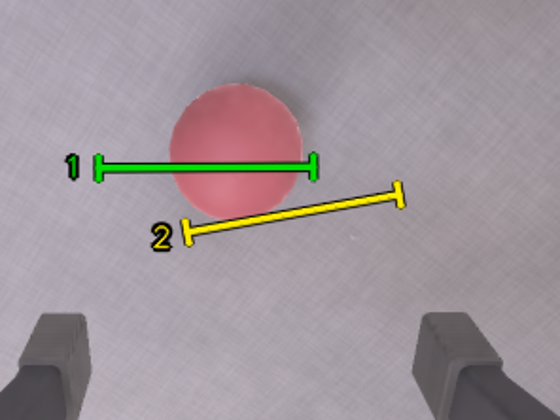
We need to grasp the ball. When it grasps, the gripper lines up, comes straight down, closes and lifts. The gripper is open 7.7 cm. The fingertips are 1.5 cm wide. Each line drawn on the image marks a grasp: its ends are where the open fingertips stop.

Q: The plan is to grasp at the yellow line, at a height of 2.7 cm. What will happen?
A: A finger catches its edge, and pushes it aside.
